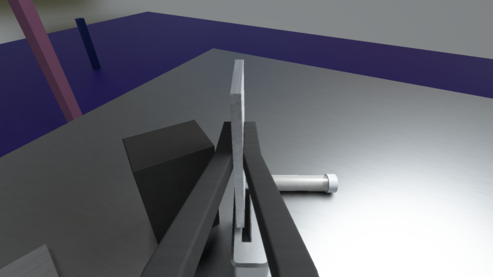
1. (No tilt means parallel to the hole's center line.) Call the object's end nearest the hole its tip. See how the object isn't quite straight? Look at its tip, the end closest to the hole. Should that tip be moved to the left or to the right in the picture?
Left
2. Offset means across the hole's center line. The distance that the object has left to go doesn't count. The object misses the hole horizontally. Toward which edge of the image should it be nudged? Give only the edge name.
right
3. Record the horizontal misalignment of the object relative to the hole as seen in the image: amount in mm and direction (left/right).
3 mm left
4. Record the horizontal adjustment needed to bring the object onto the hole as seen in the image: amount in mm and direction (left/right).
3 mm right
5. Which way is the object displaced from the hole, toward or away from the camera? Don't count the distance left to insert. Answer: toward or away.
away
